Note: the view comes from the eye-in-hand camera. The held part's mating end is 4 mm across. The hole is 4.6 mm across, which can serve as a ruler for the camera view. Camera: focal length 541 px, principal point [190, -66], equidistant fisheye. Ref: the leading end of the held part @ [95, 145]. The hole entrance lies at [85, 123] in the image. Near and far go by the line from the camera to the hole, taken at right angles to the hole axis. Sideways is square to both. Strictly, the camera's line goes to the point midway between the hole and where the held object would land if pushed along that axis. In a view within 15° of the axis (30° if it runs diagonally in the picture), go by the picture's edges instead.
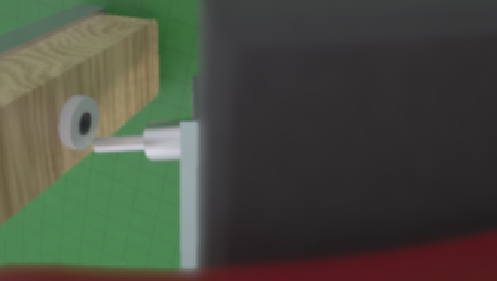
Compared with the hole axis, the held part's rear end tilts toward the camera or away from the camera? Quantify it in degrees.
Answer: 8 degrees toward
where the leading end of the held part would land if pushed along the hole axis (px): [82, 142]
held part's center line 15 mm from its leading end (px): [143, 142]
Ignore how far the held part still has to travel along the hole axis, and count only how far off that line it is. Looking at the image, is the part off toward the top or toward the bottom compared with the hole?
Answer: It's off toward the bottom of the image.
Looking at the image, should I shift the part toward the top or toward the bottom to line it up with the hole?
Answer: Shift it toward the top of the image.
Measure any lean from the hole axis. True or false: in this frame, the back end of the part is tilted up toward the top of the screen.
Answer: True
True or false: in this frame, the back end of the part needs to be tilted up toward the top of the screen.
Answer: False
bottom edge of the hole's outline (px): [83, 131]
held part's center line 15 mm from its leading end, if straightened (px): [145, 156]
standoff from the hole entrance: 4.0 mm
